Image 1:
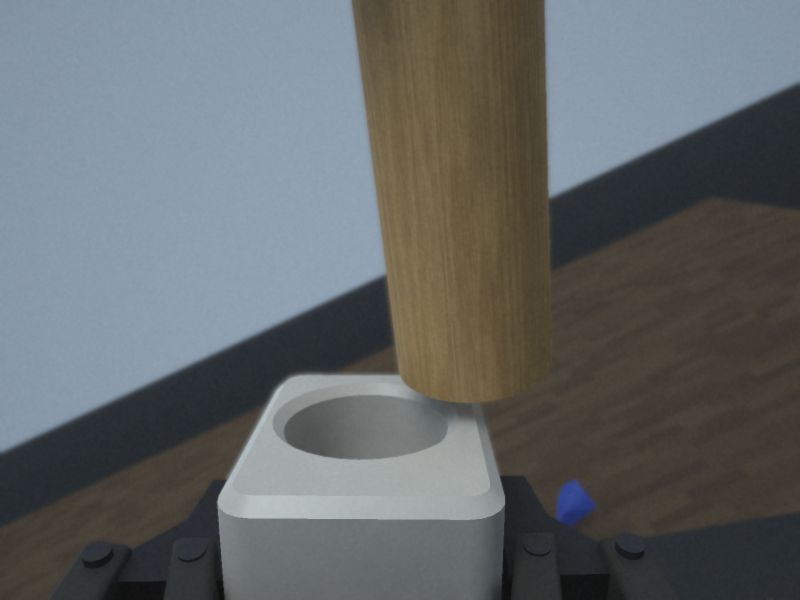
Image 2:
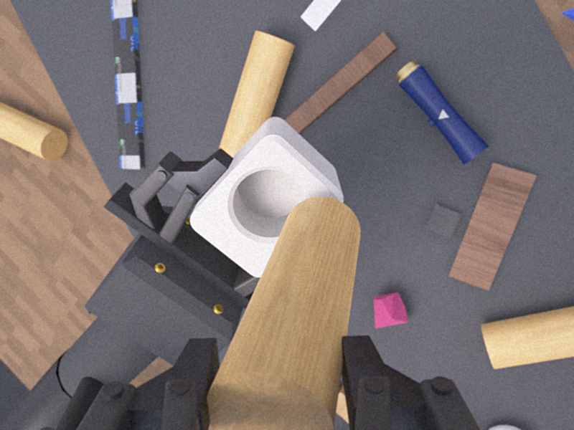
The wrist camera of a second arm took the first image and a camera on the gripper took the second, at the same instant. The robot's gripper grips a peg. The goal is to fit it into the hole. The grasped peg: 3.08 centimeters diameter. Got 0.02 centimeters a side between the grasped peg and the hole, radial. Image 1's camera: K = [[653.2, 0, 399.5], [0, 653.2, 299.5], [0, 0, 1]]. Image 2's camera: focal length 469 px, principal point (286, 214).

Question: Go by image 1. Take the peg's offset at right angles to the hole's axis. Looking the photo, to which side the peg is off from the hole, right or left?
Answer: Right

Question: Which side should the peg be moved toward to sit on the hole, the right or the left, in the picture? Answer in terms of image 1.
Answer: left

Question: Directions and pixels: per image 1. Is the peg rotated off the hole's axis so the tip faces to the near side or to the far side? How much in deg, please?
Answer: far side, 10 degrees

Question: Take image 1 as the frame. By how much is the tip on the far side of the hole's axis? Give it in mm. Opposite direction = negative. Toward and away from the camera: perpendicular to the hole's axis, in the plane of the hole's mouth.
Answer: 10.0

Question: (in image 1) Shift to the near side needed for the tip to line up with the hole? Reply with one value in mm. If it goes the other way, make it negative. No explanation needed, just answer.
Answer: 10.0

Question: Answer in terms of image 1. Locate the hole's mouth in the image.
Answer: (366, 415)

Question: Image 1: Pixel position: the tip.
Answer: (473, 360)

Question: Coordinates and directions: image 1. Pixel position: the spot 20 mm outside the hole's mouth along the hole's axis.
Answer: (364, 314)

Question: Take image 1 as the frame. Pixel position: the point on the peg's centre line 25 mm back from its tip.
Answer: (465, 243)

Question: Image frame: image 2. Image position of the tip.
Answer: (322, 230)

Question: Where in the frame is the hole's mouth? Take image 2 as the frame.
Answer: (269, 206)

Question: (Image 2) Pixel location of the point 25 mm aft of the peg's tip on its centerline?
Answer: (313, 262)

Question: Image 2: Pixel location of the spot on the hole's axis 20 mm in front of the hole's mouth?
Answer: (267, 226)

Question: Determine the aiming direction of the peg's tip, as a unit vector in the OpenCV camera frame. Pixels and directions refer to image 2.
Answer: [0.20, -0.44, 0.87]

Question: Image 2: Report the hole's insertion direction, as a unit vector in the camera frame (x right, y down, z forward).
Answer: [0.01, -0.40, 0.92]

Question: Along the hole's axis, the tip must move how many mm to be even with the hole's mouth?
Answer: 7.9 mm

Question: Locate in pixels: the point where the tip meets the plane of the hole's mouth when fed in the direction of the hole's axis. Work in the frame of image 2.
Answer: (321, 222)

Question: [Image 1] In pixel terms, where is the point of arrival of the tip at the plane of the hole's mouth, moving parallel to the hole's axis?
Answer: (473, 397)
